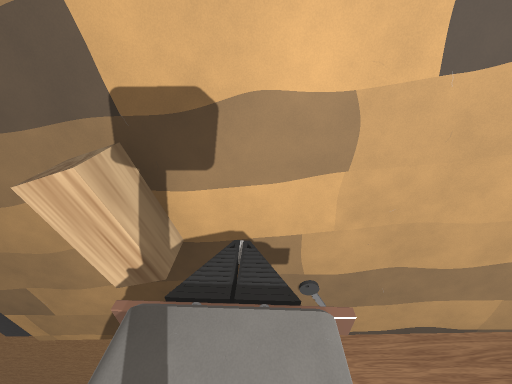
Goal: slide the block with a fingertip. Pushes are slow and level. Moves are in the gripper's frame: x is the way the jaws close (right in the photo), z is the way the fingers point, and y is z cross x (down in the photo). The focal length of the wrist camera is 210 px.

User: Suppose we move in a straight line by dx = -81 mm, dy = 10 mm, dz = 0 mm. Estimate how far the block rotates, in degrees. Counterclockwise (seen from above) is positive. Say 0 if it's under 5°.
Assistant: -36
